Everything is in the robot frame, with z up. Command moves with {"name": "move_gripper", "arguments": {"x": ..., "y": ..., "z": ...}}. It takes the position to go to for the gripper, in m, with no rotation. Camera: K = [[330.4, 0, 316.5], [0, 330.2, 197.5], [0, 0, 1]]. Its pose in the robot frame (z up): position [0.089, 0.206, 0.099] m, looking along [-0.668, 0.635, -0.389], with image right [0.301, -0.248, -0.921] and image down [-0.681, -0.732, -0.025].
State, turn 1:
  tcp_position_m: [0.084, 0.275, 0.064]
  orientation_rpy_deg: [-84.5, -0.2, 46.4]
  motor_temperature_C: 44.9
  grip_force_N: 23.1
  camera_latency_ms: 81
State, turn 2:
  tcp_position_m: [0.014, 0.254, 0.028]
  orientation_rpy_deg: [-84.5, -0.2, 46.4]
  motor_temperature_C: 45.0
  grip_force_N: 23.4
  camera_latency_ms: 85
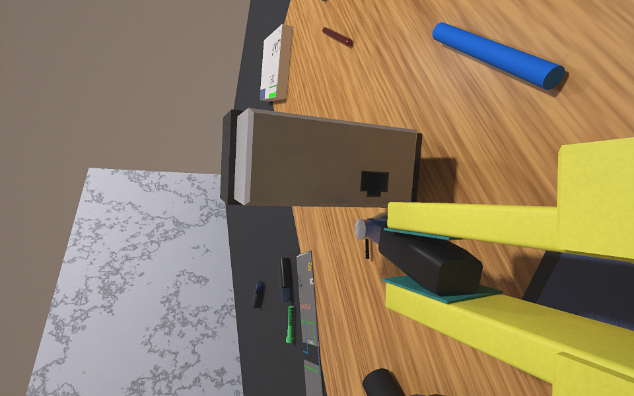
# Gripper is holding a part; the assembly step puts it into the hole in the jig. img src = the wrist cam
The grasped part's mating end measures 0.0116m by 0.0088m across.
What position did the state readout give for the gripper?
[0.014, 0.254, 0.028]

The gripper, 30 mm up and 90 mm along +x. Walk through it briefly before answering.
Now at [0.014, 0.254, 0.028]
Move by [0.090, 0.000, 0.030]
x: 0.014 + 0.090 = 0.104
y: 0.254 + 0.000 = 0.254
z: 0.028 + 0.030 = 0.058
Final answer: {"name": "move_gripper", "arguments": {"x": 0.104, "y": 0.254, "z": 0.058}}

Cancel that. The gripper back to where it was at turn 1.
{"name": "move_gripper", "arguments": {"x": 0.084, "y": 0.275, "z": 0.064}}

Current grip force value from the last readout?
23.4 N
